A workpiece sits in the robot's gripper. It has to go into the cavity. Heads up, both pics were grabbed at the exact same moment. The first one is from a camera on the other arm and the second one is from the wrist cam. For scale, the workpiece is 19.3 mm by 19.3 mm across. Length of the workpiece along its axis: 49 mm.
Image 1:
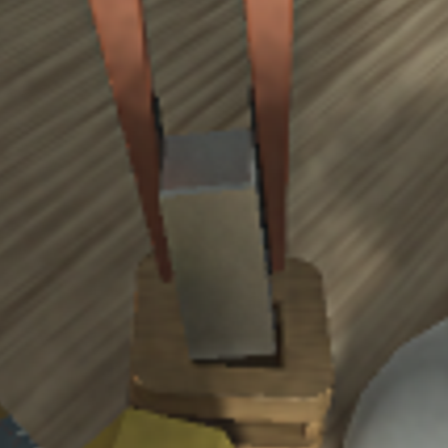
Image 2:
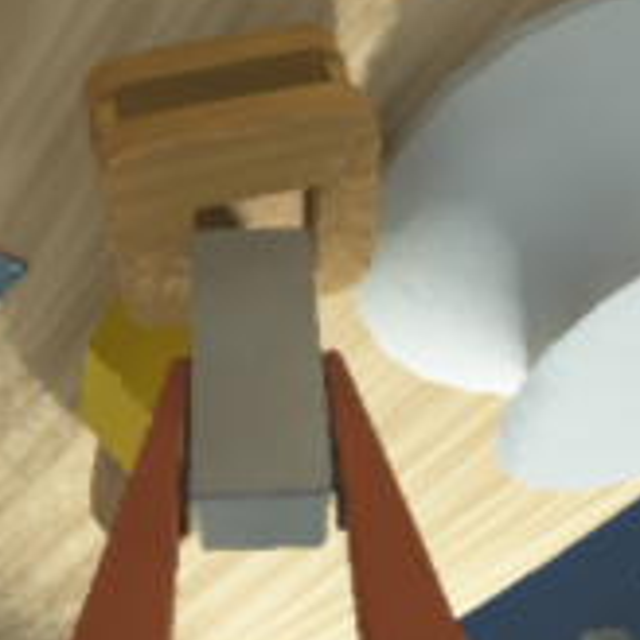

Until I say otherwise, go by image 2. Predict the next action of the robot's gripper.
Tilt the workpiece's back end 11.2° right, pivoting on its tip. Shift the workpiece 1.8 mm right and 1.4 mm closer to the camera. Then guide it straight in.
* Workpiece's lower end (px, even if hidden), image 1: [232, 327]
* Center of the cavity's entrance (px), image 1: [237, 330]
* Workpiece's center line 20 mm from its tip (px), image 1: [222, 263]
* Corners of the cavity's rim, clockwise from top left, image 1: [195, 297], [278, 302], [283, 366], [194, 361]
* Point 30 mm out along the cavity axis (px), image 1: [250, 233]
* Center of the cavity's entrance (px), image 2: [257, 242]
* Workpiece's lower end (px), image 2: [252, 262]
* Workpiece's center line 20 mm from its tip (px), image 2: [256, 358]
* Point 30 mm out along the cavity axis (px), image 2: [302, 382]
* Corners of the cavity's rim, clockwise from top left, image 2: [195, 213], [314, 190], [312, 268], [204, 290]
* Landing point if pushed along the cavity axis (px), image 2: [248, 250]
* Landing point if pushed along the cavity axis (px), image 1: [231, 335]

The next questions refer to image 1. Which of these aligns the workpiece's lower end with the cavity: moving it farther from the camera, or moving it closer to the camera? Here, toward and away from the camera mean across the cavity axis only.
Farther

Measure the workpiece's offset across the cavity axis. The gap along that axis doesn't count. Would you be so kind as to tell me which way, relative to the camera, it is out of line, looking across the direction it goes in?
Toward the camera

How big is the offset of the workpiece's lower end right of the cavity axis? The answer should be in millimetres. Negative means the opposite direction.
-1.4

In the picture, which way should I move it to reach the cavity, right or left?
right
